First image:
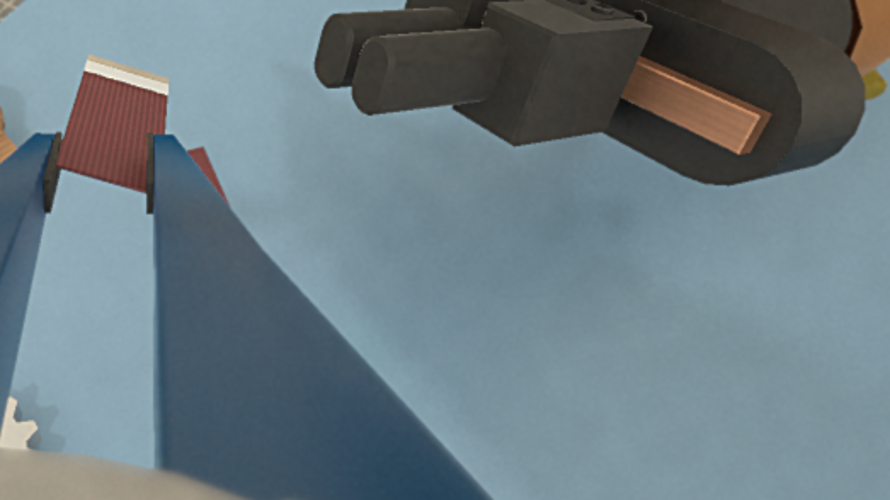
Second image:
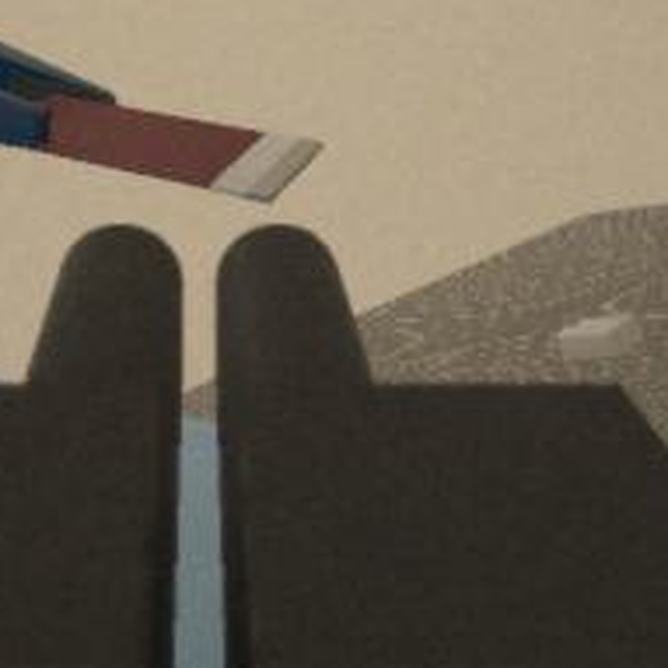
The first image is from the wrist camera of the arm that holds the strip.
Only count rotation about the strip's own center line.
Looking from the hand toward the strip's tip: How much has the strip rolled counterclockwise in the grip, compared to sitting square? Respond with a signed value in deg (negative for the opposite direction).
-17
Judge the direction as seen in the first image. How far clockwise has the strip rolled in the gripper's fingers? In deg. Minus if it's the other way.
17
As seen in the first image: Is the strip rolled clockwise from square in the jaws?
Yes
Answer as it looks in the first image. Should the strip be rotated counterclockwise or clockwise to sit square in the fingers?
Counterclockwise
